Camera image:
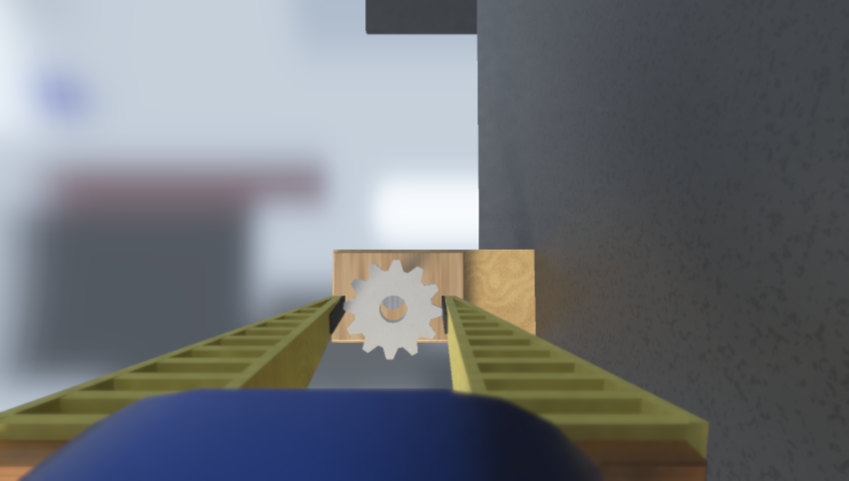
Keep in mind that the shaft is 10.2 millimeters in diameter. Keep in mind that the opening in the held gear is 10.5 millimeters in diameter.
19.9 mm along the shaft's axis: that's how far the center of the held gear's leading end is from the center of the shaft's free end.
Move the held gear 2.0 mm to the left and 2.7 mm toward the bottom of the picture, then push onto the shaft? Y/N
No. That move goes the wrong way. Swing the held gear's tail end 3° to the left, pivoting on its leading end. Move the held gear 2.0 mm to the left and 2.7 mm toward the top of the picture. Then slide it straight on.
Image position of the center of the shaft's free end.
(392, 298)
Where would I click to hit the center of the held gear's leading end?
(393, 307)
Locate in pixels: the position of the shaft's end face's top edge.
(392, 286)
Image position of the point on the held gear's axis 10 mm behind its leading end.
(393, 309)
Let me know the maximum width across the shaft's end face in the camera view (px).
23
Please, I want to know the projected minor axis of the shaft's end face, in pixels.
22
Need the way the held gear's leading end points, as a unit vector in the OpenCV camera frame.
[-0.05, 0.07, 1.00]
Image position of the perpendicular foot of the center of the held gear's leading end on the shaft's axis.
(388, 300)
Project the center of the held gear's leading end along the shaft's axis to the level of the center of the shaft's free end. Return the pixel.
(396, 304)
